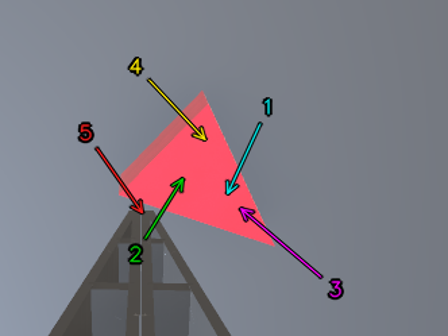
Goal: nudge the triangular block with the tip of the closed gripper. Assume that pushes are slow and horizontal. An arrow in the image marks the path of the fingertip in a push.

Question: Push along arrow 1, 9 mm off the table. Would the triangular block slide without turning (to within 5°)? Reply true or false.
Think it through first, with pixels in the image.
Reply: The push goes from [260, 123] to [227, 193].
In the image, it goes mostly down.
The center of mass is at [198, 173].
The push's line passes right of the center of mass.
Pushing down, right of the center of mass, turns it clockwise.
Answer: false
